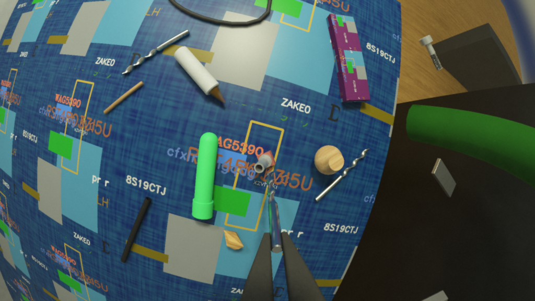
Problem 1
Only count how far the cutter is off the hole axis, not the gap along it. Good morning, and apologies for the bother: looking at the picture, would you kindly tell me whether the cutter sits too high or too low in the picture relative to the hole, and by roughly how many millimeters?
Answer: Too low, by 2.4 mm
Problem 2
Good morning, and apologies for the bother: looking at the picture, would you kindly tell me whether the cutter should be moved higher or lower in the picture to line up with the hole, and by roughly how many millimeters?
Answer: Higher, by 2.4 mm
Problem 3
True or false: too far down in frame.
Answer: True
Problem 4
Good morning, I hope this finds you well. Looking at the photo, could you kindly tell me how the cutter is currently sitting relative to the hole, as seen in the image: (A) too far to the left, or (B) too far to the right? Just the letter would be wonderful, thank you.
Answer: B
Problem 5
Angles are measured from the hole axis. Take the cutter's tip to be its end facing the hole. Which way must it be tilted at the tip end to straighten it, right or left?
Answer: right
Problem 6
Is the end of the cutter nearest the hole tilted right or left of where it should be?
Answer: left
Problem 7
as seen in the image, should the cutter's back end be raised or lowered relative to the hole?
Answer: it should be raised.
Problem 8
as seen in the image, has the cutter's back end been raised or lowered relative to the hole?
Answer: it's been lowered.
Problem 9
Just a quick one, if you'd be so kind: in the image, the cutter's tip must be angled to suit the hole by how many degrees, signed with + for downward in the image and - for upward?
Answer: +8°
